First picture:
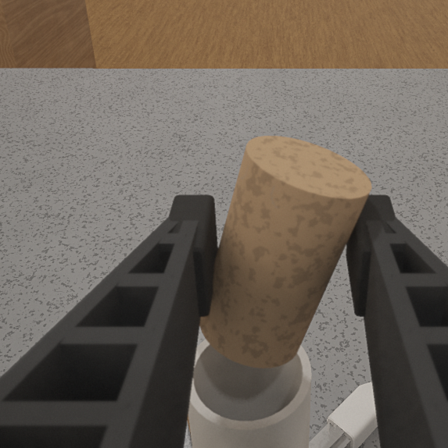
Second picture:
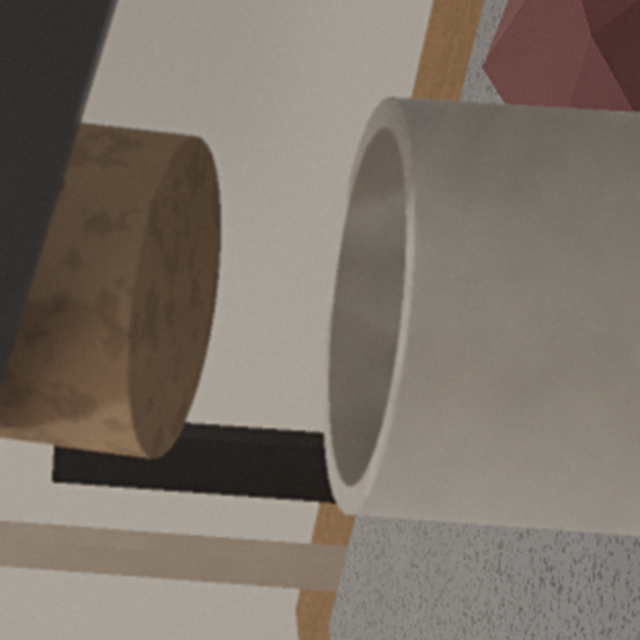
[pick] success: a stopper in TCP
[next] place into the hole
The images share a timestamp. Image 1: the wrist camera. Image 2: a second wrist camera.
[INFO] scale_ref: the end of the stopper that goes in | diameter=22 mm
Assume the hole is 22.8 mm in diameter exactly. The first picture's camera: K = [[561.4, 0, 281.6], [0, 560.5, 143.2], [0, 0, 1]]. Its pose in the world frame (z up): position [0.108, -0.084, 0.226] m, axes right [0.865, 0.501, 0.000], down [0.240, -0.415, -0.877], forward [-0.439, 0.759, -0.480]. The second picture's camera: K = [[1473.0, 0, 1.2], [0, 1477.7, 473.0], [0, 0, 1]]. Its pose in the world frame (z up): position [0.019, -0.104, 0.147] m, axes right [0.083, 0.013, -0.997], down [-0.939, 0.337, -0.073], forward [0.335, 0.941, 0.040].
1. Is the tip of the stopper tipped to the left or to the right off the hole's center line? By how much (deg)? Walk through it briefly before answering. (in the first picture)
Tip at (250, 328)
30 mm back along its center line: (296, 199)
If it were straight, that would be at (245, 204)
The difference has a component of 52.3 px to the right
At about 5.62 px/mm, that's 52.3 / 5.62 = 9.3 mm
Its tail end leans asin(9.3 / 30) = 18° that way, so its tip points to the left
=> Left, 18°
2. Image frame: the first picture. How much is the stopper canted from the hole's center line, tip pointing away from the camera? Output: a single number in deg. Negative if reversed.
-7
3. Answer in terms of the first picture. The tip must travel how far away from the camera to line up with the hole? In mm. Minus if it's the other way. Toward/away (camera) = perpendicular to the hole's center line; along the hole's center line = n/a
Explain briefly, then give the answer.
The first picture: tip at (250, 328), hole at (248, 371)
The second picture: tip at (178, 299), hole at (363, 309)
Let g be the gap along the axis, d the offset away from the first picture's camera, and s the offset to the right in the first picture
s ≈ 0.8 mm
In the first picture it looks 7.9 mm out along the axis: 0.63 g + 0.77 d = 7.9
In the second picture it looks 11.7 mm out along the axis: 0.98 g + 0.09 d + 0.17 s = 11.7
Solving: g = 11.7 mm, d = 0.7 mm
=> -0.7
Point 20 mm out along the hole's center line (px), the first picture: (245, 300)
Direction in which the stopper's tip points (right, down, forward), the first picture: [-0.30, 0.89, 0.34]
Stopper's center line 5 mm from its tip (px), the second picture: (105, 290)
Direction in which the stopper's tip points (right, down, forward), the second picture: [0.92, 0.16, -0.35]
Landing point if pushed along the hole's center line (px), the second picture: (360, 312)
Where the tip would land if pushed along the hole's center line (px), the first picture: (251, 368)
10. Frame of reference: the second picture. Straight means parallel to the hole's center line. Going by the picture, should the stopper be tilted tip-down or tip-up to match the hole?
tip-up
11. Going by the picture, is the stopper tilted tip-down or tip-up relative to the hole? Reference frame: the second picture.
tip-down
